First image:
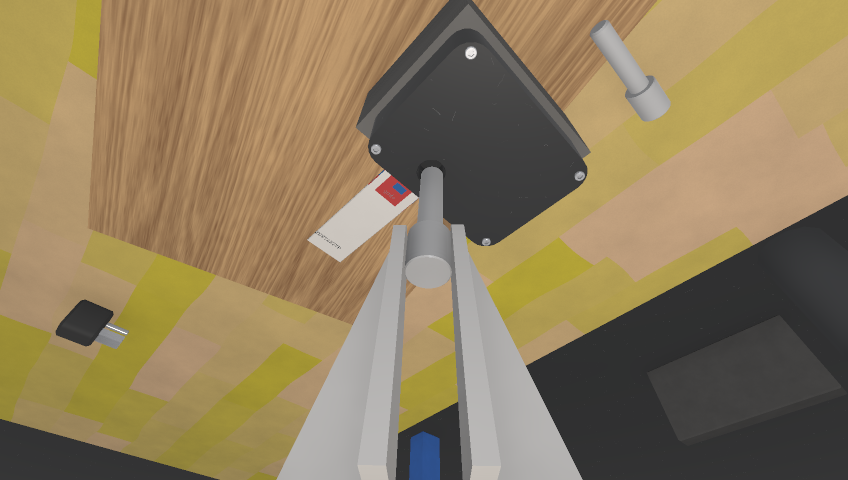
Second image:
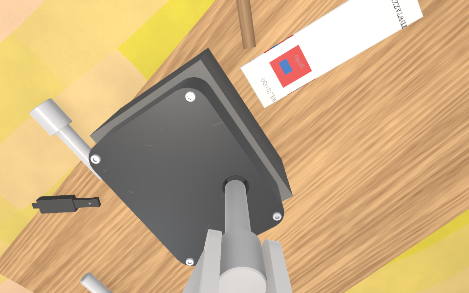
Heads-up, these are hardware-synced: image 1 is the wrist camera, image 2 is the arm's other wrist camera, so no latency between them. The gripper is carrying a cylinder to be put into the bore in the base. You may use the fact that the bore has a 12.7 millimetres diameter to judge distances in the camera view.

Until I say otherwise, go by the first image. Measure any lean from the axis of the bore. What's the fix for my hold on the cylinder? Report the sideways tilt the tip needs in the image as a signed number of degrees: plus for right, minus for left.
-2°
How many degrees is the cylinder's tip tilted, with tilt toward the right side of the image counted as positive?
2°
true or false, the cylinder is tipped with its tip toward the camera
true
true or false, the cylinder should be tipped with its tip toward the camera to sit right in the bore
false
